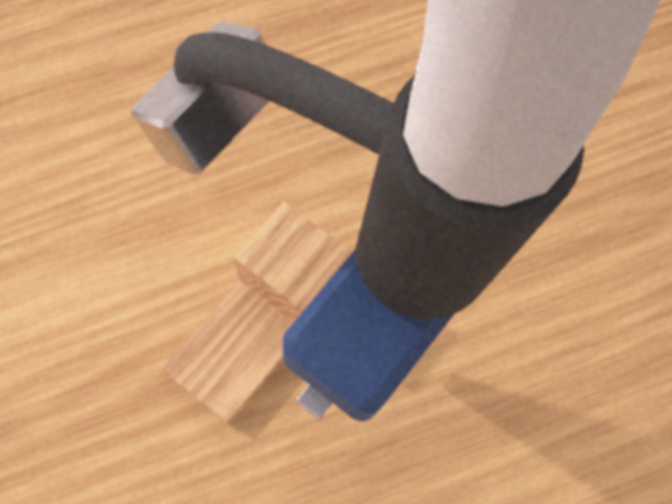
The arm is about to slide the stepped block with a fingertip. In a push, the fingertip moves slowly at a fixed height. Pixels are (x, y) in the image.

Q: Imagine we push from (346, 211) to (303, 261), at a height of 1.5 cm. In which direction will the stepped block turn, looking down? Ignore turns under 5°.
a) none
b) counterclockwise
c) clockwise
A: a
